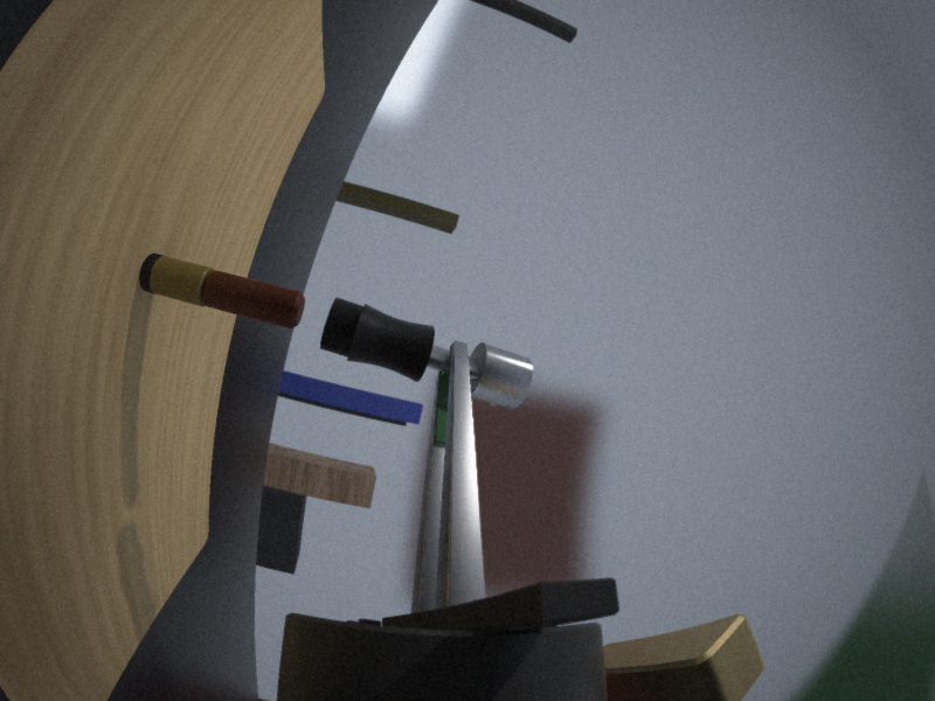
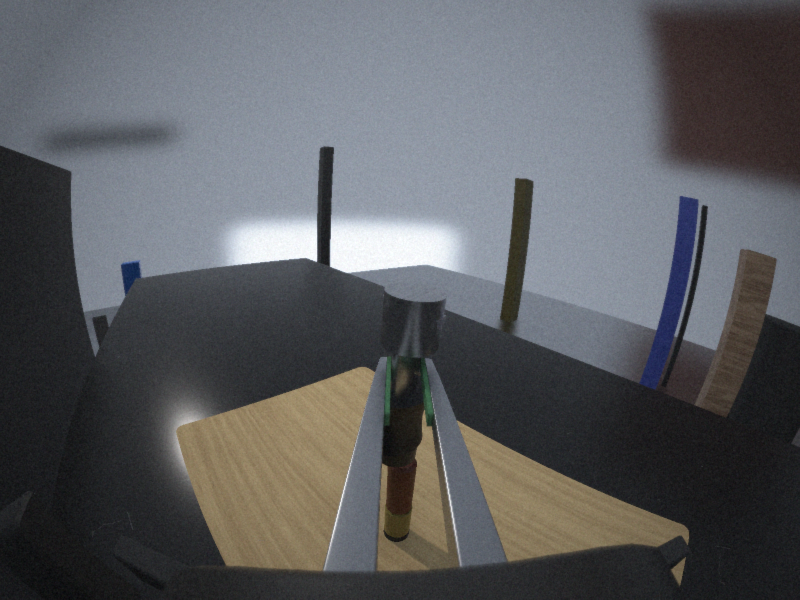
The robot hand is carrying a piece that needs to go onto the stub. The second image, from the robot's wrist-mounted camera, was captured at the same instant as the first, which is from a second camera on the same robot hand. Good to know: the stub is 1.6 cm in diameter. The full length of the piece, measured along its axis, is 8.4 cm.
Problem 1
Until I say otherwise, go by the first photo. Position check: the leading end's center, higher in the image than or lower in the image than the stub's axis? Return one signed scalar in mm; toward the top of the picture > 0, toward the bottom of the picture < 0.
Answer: -2
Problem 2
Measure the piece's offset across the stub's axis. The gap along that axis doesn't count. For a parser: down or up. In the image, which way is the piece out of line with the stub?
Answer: down
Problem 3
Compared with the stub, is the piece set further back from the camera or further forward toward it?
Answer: Further forward
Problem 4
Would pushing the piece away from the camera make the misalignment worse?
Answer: No
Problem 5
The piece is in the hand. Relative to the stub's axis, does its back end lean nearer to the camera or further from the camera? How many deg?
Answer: 1° further
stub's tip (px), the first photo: (300, 311)
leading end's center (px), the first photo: (328, 322)
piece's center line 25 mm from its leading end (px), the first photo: (388, 342)
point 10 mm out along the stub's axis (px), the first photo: (323, 317)
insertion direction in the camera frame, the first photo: [-0.93, -0.24, -0.28]
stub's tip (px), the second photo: (402, 460)
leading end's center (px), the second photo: (394, 452)
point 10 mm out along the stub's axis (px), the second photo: (403, 447)
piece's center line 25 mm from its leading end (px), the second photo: (399, 415)
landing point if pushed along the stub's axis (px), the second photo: (393, 469)
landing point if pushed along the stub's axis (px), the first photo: (295, 314)
